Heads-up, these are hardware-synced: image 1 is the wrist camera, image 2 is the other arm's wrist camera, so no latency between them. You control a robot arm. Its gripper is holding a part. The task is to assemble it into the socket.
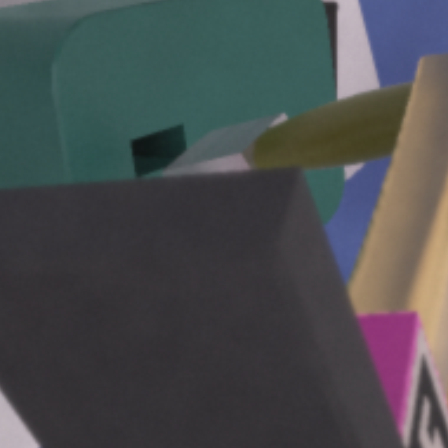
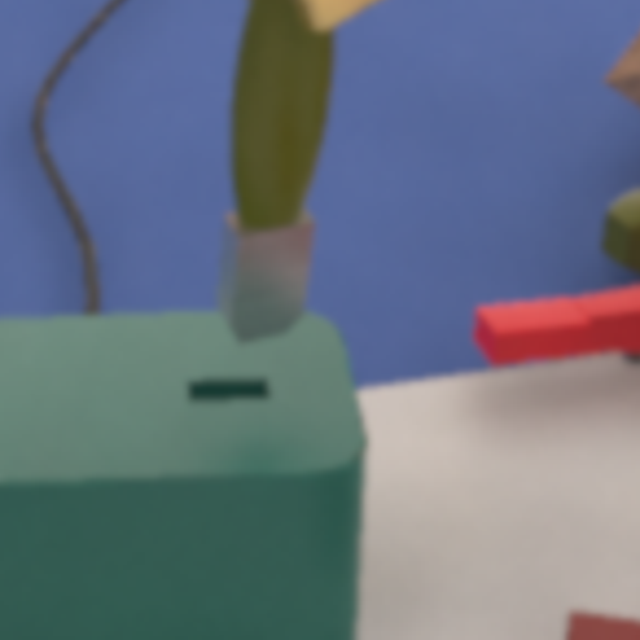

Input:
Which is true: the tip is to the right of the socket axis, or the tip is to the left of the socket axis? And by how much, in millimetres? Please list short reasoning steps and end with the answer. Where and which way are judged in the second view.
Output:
Tip at [257, 331], socket at [228, 389]
Gap along the axis ≈ 8.4 mm
Pushed straight in, it lands at [257, 383]
Its miss has a component of 29.0 px to the right
Scale that way ≈ 7.12 px/mm
Offset = 29.0 / 7.12 = 4.1 mm
Final answer: right, 4.1 mm

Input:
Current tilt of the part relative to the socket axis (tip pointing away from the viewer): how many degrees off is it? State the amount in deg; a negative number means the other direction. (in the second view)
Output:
12

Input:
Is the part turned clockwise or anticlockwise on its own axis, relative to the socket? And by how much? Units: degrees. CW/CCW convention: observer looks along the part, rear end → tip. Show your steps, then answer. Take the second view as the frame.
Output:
Across its tip, its midline runs from [234, 336] to [280, 326]
Matched to the socket, that would run from [233, 331] to [282, 331]
So it's rolled about 18° anticlockwise
Final answer: anticlockwise, 18°

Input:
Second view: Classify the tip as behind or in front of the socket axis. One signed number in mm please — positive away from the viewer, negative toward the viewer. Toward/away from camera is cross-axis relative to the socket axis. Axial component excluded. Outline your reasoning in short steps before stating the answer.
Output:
The second view: tip at [257, 331], socket at [228, 389]
The first view: tip at [181, 169], socket at [160, 150]
Let g be the gap along the axis, d the offset away from the second view's camera, and s the offset to the right in the second view
s ≈ 4.1 mm
In the second view it looks 8.2 mm out along the axis: 0.87 g + 0.49 d = 8.2
In the first view it looks 2.7 mm across the axis (down is positive): 0.97 d + 0.23 s = 2.7
Solving: g = 8.4 mm, d = 1.8 mm
Final answer: 1.8
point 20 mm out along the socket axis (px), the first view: [257, 155]
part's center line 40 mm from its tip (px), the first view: [380, 123]
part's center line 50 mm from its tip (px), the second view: [289, 15]
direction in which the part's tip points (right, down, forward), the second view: [0.06, 0.71, 0.70]
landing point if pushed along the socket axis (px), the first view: [141, 166]
